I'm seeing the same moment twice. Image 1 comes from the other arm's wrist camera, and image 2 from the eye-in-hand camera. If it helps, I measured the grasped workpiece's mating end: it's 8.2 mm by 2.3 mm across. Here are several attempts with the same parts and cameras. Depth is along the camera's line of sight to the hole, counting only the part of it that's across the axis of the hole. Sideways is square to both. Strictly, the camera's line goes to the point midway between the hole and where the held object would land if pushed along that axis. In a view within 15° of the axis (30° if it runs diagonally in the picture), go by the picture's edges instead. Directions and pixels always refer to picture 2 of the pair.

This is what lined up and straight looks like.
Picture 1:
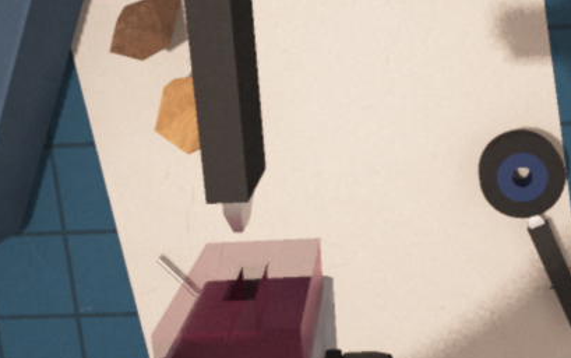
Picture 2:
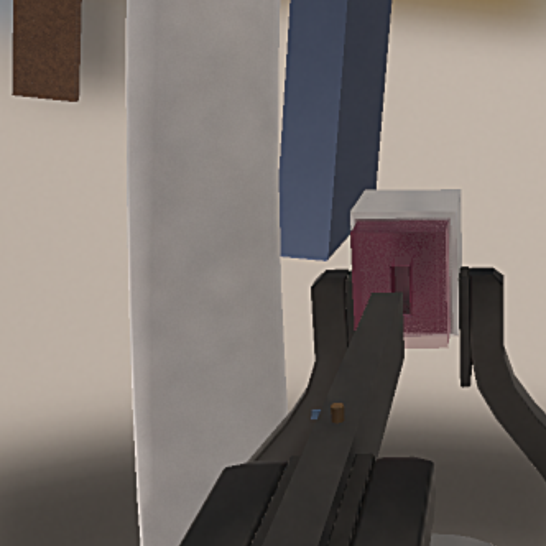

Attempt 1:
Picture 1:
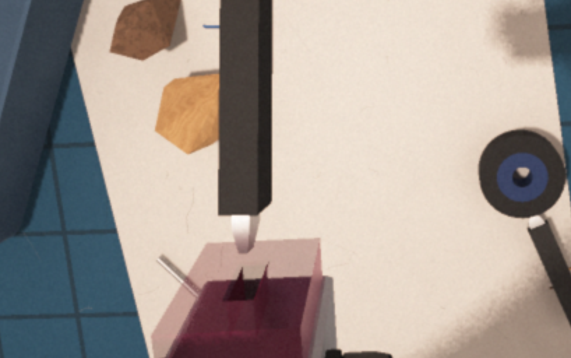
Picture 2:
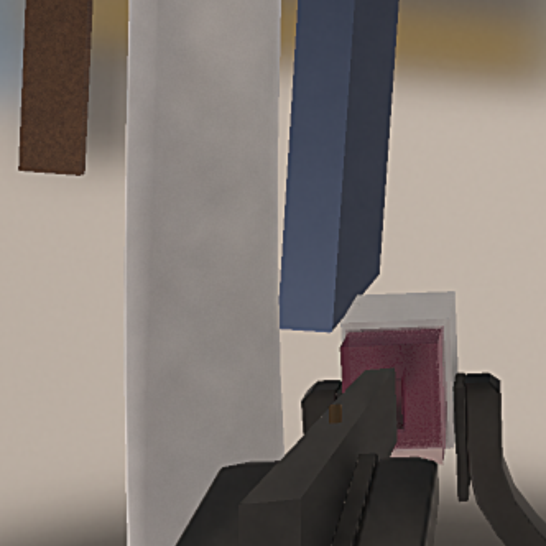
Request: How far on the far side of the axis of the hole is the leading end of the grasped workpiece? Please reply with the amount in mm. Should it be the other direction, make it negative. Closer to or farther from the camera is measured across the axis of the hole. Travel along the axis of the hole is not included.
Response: -2.8
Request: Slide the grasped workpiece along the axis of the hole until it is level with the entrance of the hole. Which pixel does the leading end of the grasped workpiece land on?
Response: (388, 390)
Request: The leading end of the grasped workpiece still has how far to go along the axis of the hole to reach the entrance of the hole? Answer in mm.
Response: 2.7 mm

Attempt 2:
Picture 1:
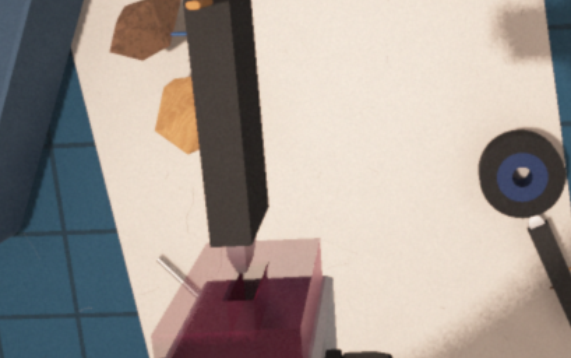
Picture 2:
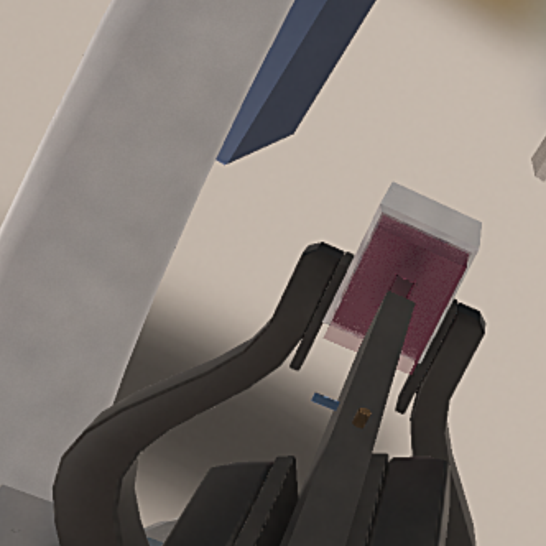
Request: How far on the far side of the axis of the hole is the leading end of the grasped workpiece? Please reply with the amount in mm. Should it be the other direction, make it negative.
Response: 0.4
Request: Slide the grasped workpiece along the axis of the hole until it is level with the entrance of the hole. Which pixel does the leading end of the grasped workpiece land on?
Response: (394, 305)
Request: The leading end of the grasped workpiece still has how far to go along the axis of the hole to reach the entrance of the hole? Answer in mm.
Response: 2.4 mm
